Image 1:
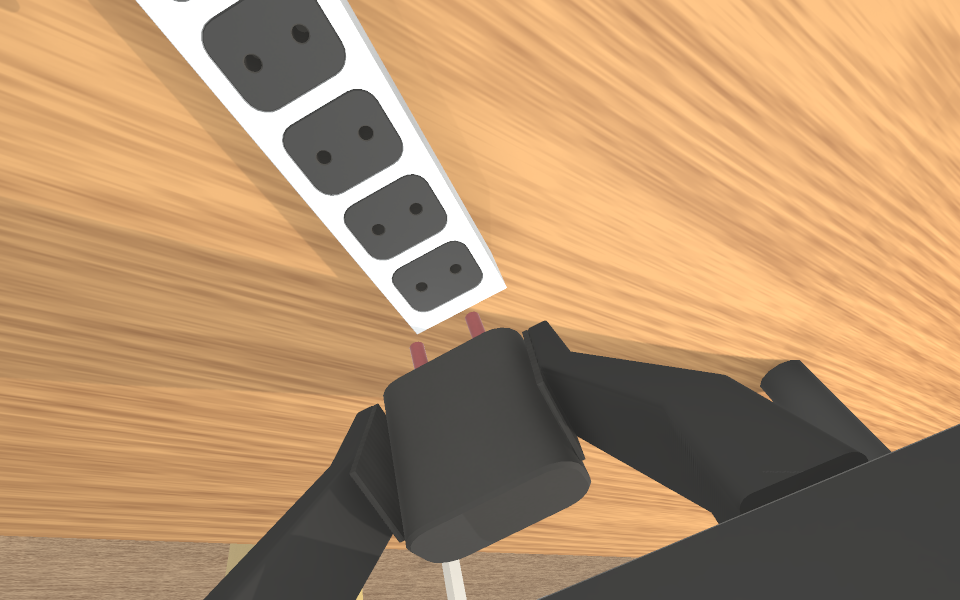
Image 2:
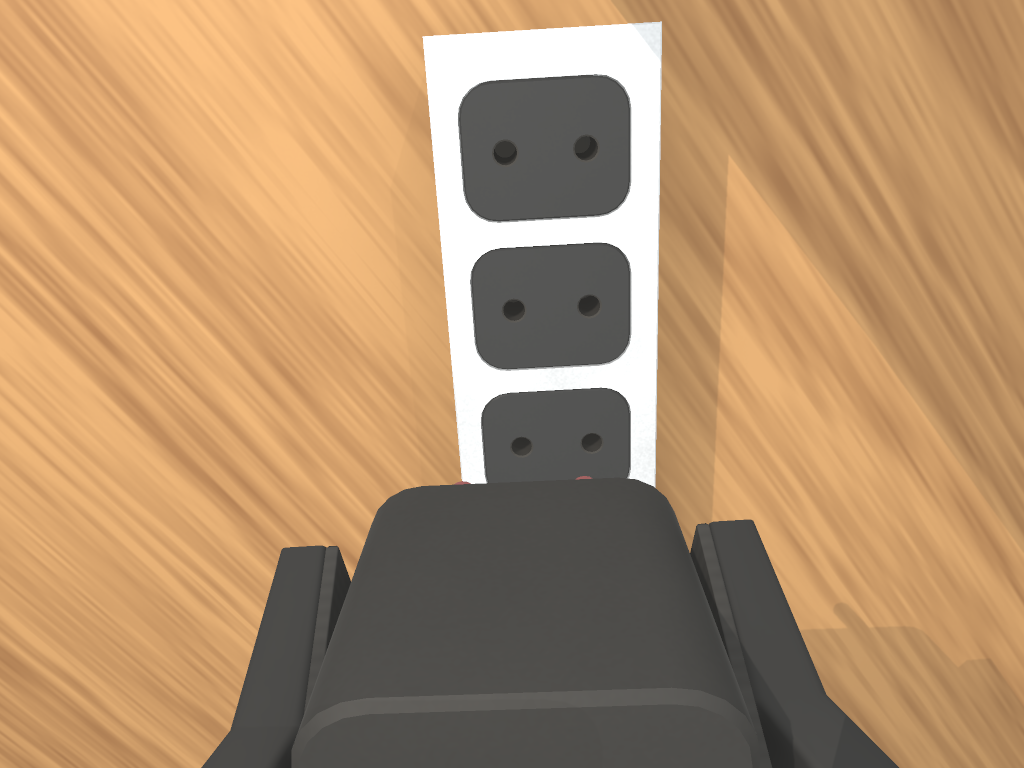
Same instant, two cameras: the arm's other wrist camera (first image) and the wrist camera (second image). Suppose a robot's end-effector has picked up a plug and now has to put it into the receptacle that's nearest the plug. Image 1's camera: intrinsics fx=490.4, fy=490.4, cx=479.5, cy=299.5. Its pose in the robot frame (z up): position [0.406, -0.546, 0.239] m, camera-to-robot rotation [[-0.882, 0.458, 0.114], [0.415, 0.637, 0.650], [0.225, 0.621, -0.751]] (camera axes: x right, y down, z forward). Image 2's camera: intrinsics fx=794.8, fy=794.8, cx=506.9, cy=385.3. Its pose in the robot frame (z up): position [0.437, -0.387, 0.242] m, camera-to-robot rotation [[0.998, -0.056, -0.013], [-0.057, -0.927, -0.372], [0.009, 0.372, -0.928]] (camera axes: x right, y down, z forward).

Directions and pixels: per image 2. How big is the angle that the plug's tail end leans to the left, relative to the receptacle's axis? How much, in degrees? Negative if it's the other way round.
1
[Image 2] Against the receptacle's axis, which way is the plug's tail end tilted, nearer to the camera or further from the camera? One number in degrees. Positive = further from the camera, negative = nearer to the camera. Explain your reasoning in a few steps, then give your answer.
Tip at (523, 489)
50 mm back along its center line: (524, 725)
If it were straight, that would be at (537, 739)
The difference has a component of 15.1 px nearer to the camera
At about 7.8 px/mm, that's 15.1 / 7.8 = 1.9 mm
Its tail end leans asin(1.9 / 50) = 2° that way, so its tip points further from the camera
Answer: -2
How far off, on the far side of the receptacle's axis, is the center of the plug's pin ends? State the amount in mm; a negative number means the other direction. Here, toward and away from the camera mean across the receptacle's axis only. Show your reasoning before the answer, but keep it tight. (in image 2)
Image 2: tip at (523, 489), receptacle at (551, 308)
Image 1: tip at (443, 331), receptacle at (397, 219)
Let g be the gap along the axis, d the offset away from image 2's camera, and s the offset to the right in image 2
s ≈ -10.0 mm
In image 2 it looks 26.7 mm out along the axis: 0.29 g + 0.95 d + 0.08 s = 26.7
In image 1 it looks 34.6 mm out along the axis: 0.5 g - 0.78 d + 0.38 s = 34.6
Solving: g = 82.6 mm, d = 3.7 mm
Answer: 3.7
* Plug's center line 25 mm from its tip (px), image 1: (463, 395)
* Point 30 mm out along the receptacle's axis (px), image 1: (404, 258)
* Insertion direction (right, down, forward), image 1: [-0.23, -0.62, 0.75]
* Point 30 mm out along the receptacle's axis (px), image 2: (560, 347)
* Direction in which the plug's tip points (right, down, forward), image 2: [0.02, -0.34, 0.94]
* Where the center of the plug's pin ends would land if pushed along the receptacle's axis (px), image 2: (514, 328)
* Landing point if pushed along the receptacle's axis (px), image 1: (410, 200)
